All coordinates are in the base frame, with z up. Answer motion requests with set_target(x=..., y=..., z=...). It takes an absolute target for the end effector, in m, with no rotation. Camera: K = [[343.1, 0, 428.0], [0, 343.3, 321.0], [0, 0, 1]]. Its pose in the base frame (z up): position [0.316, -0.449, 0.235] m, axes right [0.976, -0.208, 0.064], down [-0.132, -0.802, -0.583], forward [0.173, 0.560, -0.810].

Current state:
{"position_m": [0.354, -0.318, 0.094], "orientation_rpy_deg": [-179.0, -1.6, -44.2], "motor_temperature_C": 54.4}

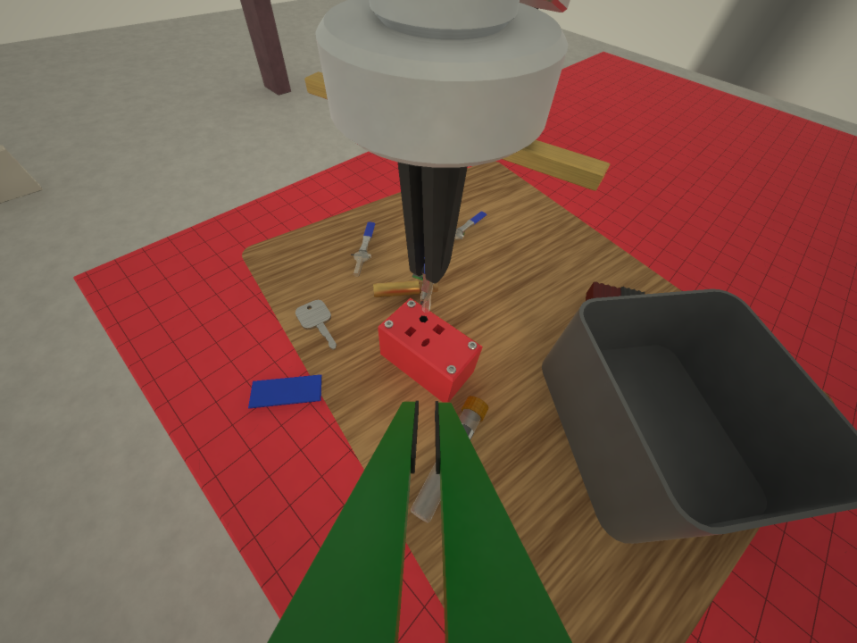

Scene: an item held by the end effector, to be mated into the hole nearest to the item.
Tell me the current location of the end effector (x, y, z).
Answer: [0.354, -0.318, 0.094]

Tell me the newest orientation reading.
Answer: [-179.0, -1.6, -44.2]

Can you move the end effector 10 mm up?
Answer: set_target(x=0.354, y=-0.318, z=0.104)
